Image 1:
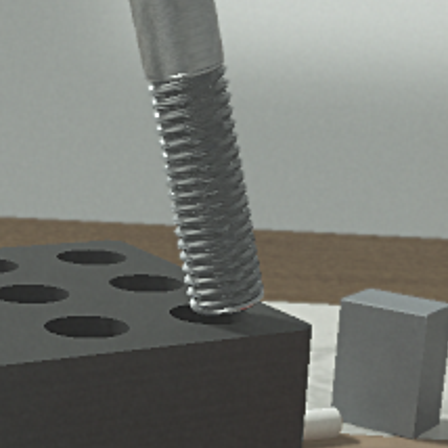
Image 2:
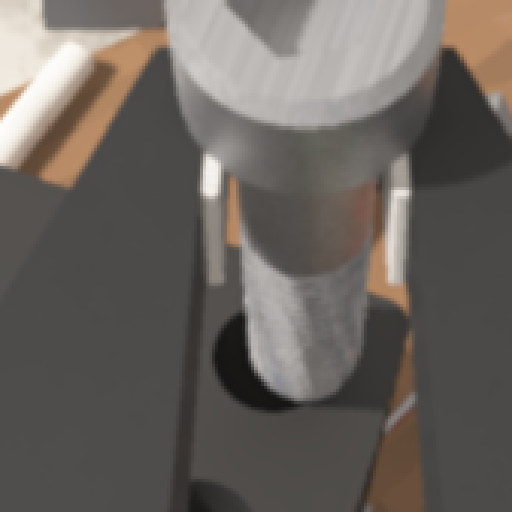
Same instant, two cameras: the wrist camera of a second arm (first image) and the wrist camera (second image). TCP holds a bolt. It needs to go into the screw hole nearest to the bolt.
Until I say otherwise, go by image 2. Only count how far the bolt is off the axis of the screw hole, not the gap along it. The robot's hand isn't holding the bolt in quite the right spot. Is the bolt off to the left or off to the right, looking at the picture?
It's off to the right.
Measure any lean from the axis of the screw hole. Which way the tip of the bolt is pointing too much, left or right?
It points too much to the right.
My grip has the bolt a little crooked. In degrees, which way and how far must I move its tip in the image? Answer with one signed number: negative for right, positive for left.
3°
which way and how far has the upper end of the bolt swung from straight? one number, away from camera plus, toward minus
-14°
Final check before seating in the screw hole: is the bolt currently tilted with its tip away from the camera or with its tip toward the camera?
It is tilted with its tip 14° away from the camera.
